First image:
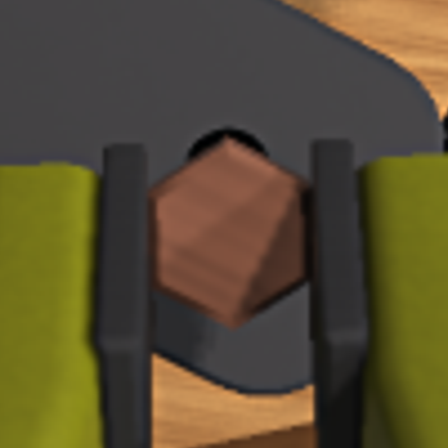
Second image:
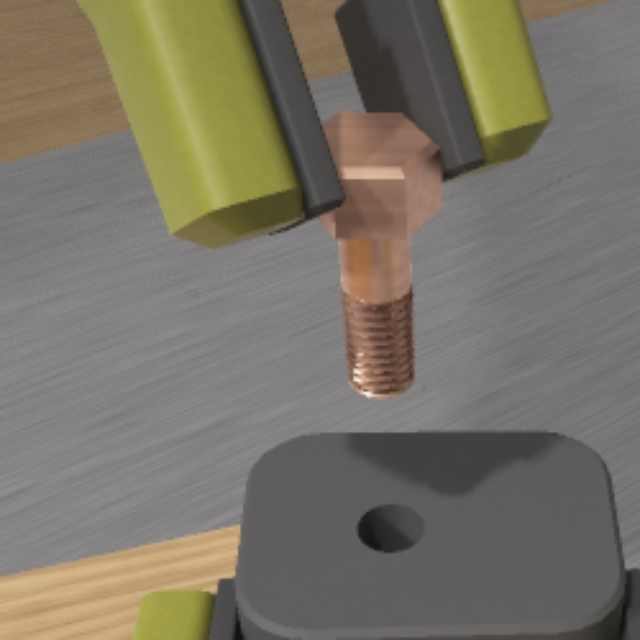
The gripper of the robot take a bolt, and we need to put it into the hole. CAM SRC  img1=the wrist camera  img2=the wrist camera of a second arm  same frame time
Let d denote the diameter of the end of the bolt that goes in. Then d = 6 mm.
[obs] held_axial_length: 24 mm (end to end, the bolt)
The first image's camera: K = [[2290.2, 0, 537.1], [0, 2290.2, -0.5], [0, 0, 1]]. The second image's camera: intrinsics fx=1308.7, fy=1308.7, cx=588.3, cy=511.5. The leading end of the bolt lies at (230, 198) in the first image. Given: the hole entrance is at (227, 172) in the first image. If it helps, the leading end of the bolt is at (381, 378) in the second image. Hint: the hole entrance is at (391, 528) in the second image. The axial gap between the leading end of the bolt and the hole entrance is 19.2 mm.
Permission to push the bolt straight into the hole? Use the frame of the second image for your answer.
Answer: Yes. It's lined up and straight, so slide it straight in.

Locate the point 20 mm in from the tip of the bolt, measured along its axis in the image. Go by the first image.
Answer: (230, 231)

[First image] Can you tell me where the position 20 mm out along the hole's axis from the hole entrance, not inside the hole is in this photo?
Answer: (227, 197)

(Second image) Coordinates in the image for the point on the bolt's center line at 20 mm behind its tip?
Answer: (371, 180)

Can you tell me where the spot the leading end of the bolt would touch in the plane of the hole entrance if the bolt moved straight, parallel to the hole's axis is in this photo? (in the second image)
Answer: (389, 527)

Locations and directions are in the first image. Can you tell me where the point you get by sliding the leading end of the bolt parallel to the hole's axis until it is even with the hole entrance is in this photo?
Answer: (229, 173)
